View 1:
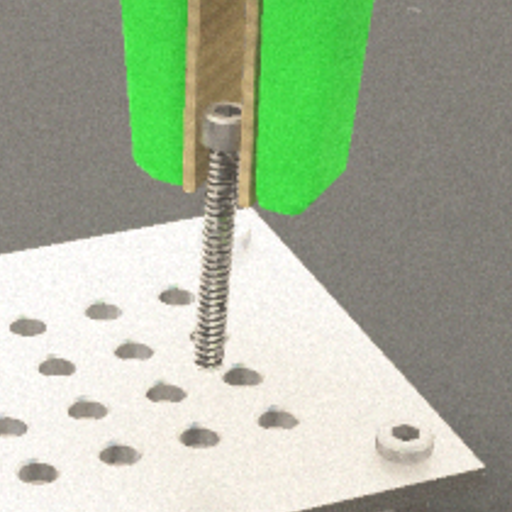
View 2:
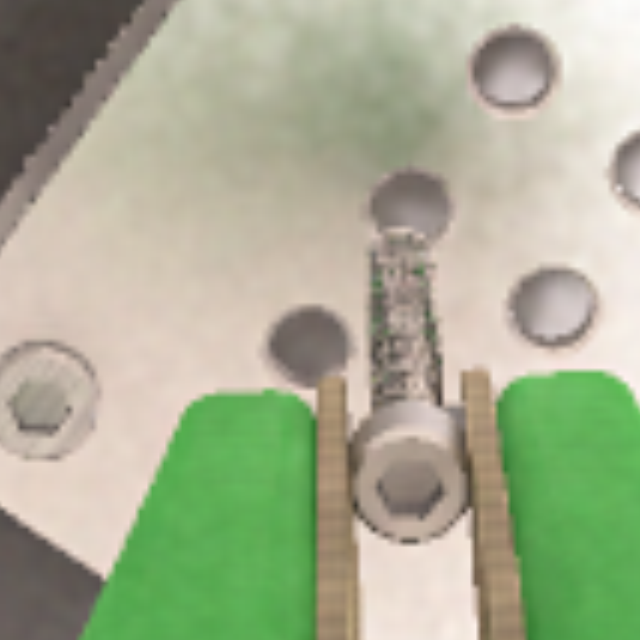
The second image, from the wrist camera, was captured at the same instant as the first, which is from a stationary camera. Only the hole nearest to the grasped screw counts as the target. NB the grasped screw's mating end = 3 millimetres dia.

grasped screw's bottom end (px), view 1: [207, 364]
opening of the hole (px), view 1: [199, 435]
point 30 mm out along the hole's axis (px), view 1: [209, 149]
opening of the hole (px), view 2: [411, 213]
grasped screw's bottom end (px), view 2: [401, 258]
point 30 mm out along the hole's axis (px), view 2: [427, 412]
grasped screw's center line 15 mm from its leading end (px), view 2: [406, 385]
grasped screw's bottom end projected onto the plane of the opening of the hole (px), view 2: [397, 213]
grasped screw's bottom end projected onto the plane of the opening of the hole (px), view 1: [205, 437]
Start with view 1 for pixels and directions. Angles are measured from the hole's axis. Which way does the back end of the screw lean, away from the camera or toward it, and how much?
Away from the camera, 4 degrees.
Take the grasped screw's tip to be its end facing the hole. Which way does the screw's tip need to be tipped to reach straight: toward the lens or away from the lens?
Away from the lens, by 4°.
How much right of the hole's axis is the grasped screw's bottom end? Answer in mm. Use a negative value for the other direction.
0.5
